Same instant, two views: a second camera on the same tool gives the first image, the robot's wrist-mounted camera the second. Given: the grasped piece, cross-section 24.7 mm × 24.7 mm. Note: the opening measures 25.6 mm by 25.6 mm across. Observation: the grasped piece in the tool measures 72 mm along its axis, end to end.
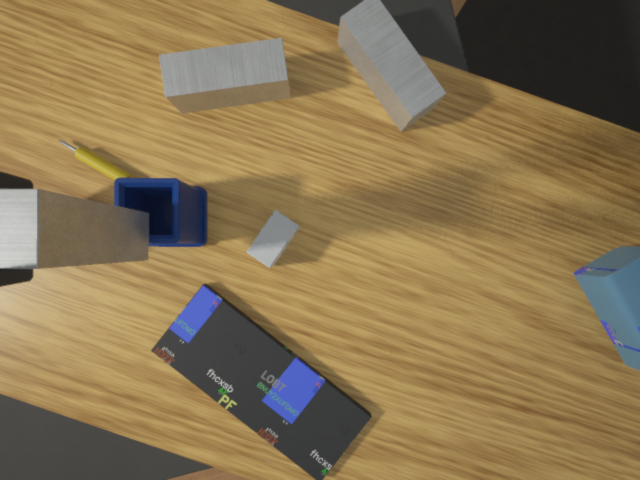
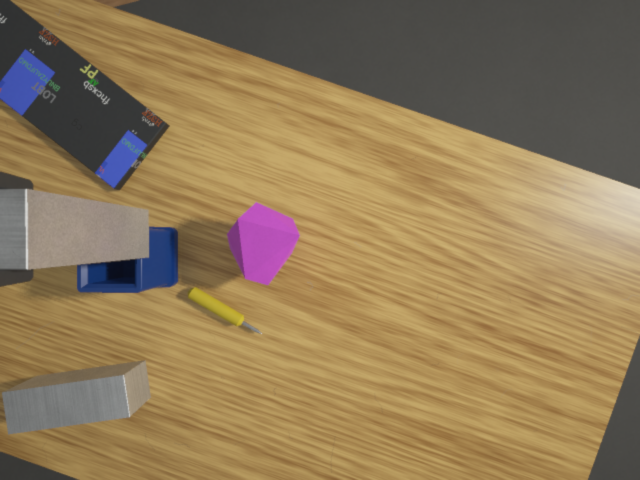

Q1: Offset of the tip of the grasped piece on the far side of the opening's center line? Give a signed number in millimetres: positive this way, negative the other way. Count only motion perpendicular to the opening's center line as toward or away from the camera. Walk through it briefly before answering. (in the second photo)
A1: The second photo: leading end at x=125, y=233, opening at x=108, y=260
The first photo: leading end at x=125, y=236, opening at x=146, y=210
Let g be the gap along the axis, d the offset away from the second photo's camera, and s the offset downward in the second photo
s ≈ -13.7 mm
In the second photo it looks -8.5 mm out along the axis: 0.53 g + 0.84 d + 0.05 s = -8.5
In the first photo it looks 7.1 mm out along the axis: 0.45 g - 0.87 d + 0.21 s = 7.1
Solving: g = 1.9 mm, d = -10.5 mm
Answer: -10.5
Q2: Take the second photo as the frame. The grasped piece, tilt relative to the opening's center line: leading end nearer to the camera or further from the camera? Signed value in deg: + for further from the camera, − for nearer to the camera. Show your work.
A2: Leading end at x=125, y=233
50 mm back along its center line: x=46, y=231
If it were straight, that would be at x=48, y=230
The difference has a component of 1.7 px further from the camera
At about 2.66 px/mm, that's 1.7 / 2.66 = 0.6 mm
Its rear end leans asin(0.6 / 50) = 1° that way, so its leading end points nearer to the camera
Answer: -1
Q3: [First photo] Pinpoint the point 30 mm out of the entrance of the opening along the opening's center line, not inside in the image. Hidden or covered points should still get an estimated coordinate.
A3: x=112, y=203
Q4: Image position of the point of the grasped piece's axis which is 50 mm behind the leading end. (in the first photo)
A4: x=52, y=232
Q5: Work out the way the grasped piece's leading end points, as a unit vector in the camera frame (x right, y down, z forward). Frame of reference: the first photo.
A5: [-0.02, 0.01, 1.00]
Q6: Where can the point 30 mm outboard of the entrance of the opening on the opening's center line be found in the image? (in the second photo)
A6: x=66, y=263
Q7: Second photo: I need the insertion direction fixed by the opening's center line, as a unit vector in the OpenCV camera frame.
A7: [0.01, -0.01, 1.00]
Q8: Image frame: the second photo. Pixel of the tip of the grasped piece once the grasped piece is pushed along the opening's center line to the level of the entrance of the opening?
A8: x=127, y=233
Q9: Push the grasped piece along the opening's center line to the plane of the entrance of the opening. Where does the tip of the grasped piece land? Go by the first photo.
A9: x=127, y=236
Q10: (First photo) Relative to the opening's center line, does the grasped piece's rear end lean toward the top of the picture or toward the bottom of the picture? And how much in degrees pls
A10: 0 degrees
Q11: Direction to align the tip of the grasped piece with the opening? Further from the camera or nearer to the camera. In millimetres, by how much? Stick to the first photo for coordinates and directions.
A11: Nearer, 8.3 mm
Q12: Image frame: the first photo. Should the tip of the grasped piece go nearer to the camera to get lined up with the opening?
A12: Yes
